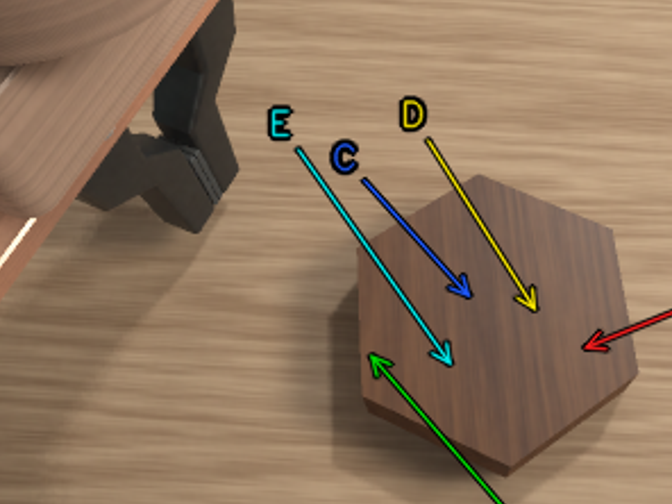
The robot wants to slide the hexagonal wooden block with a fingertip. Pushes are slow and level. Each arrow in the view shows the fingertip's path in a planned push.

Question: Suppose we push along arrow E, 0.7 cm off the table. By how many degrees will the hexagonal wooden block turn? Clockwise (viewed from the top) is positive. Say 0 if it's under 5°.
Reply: -37
